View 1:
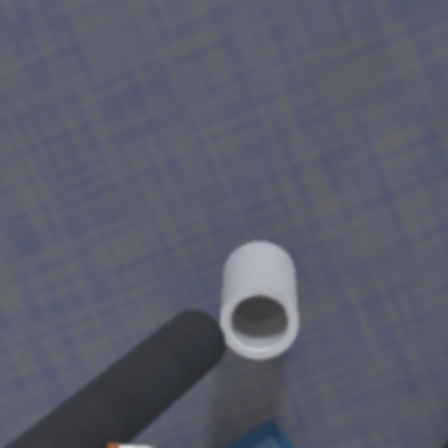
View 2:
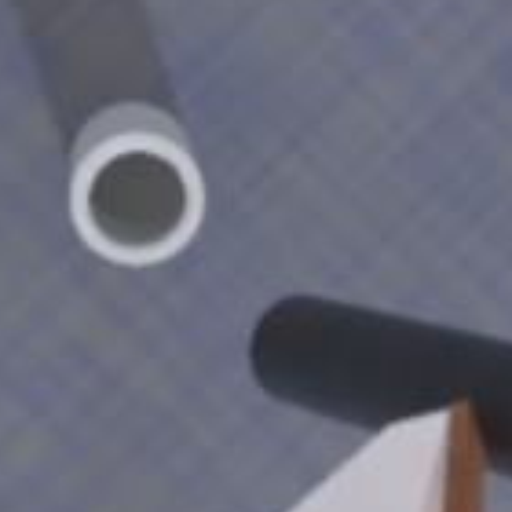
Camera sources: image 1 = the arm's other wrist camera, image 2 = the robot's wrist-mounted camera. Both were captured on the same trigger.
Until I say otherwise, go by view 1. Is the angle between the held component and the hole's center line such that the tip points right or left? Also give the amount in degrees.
20° right
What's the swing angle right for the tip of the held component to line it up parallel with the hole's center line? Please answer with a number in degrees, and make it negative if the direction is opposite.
-20
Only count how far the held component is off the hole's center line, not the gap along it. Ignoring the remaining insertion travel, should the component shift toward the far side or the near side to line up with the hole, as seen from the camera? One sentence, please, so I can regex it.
It should shift toward the far side.
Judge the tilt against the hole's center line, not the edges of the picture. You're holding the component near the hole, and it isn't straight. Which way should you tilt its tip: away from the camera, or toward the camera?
toward
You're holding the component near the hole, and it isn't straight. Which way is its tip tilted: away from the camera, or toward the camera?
away
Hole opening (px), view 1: (259, 323)
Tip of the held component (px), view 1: (195, 340)
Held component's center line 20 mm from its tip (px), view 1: (141, 386)
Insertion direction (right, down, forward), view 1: [0.12, -0.42, 0.90]
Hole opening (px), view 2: (137, 199)
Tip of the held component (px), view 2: (300, 349)
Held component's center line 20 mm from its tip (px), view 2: (403, 378)
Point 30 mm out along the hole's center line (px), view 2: (145, 254)
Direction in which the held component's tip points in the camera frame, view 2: [-0.46, 0.00, 0.89]
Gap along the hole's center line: 37.5 mm
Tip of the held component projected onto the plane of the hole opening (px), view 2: (267, 266)
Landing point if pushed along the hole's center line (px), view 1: (203, 259)
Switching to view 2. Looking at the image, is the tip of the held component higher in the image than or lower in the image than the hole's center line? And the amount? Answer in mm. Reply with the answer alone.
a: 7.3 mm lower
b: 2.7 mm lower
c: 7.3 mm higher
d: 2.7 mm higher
a
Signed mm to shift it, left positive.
13.1 mm
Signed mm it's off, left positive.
-13.1 mm
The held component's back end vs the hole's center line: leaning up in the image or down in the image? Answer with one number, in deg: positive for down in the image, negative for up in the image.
-5
